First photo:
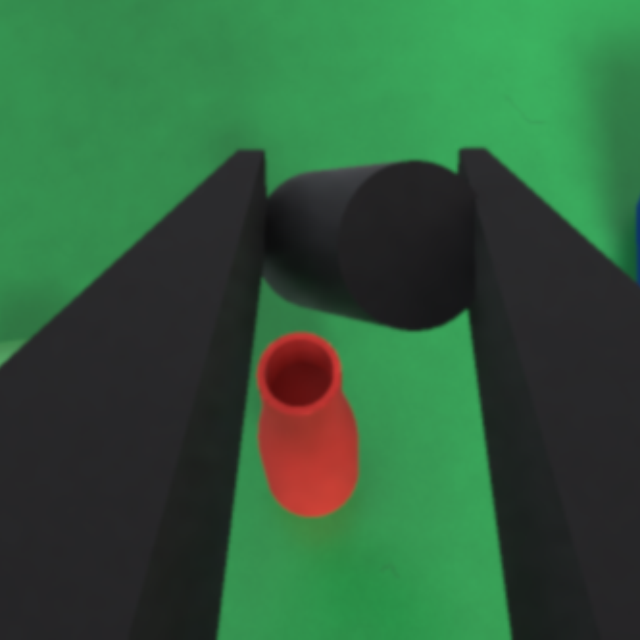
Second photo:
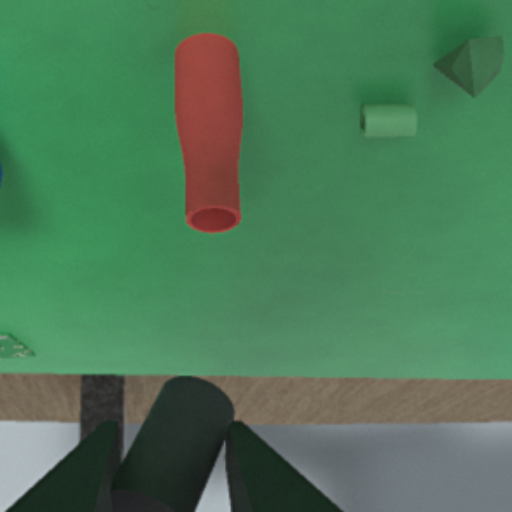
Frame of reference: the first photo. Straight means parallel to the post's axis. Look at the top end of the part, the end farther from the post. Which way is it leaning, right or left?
Right

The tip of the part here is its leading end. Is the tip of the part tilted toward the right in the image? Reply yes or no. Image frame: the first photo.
no

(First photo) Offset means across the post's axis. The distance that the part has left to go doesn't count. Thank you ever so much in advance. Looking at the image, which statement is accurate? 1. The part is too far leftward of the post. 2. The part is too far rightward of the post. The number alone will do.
2

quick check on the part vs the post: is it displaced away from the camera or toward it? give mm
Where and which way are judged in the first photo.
away from the camera, 1.0 mm

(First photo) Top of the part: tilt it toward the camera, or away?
Away

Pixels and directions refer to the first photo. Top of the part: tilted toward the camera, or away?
Toward
